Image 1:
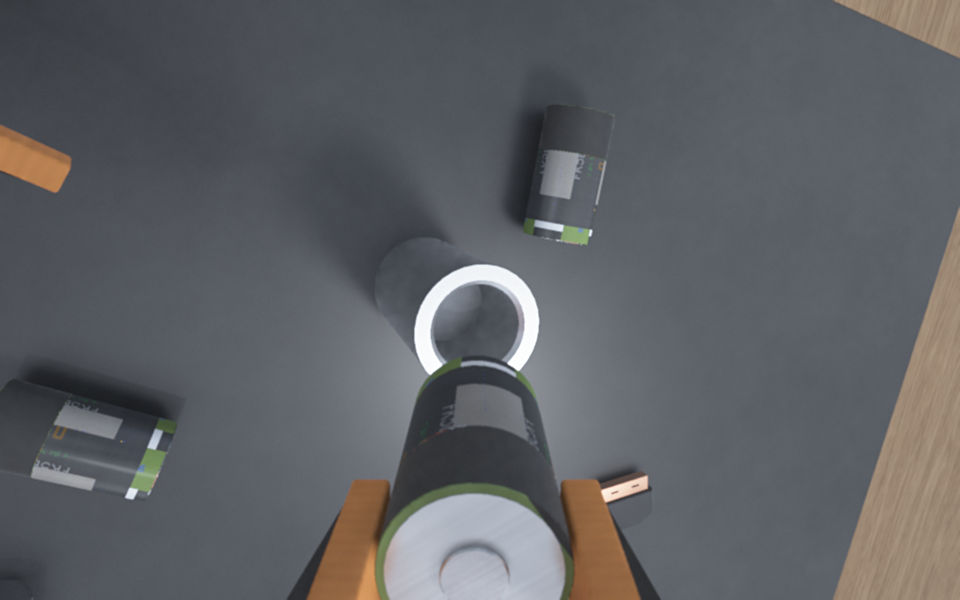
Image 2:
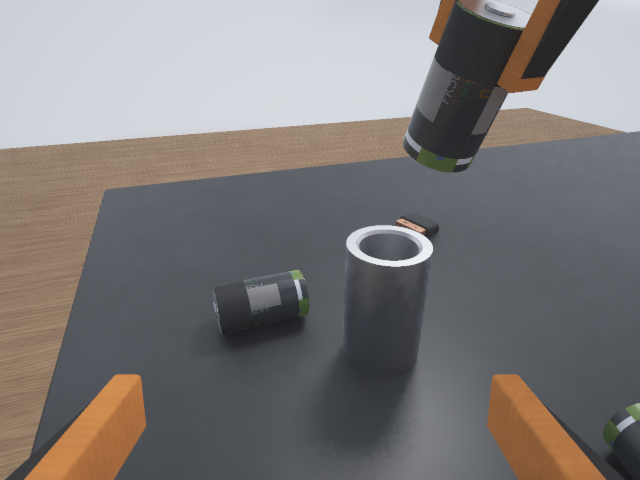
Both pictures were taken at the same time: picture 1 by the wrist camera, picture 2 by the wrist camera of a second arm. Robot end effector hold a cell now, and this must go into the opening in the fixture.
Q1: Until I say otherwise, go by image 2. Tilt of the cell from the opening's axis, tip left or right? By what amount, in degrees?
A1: 14 degrees left

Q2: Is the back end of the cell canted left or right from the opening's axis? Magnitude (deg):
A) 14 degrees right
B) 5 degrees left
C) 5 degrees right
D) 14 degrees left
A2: A

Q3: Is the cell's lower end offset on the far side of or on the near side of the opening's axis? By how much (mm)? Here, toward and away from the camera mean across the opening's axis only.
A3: 12 mm to the near side

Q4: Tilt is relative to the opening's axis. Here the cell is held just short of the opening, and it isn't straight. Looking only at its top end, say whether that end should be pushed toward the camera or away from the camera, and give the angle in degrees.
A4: Away from the camera, 15°

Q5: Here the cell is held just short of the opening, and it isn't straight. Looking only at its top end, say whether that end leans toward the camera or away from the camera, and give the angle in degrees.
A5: Toward the camera, 15°
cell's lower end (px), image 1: [476, 413]
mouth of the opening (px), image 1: [479, 329]
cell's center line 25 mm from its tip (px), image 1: [476, 462]
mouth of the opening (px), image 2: [389, 244]
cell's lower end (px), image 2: [436, 151]
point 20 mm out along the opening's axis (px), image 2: [391, 211]
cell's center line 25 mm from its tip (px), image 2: [458, 102]
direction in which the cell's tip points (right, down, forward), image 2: [-0.18, 0.69, 0.70]
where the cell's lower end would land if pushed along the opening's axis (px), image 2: [422, 258]
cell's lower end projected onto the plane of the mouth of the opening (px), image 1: [421, 348]

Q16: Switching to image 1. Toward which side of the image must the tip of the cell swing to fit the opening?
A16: Left

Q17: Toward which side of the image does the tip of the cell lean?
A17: Right
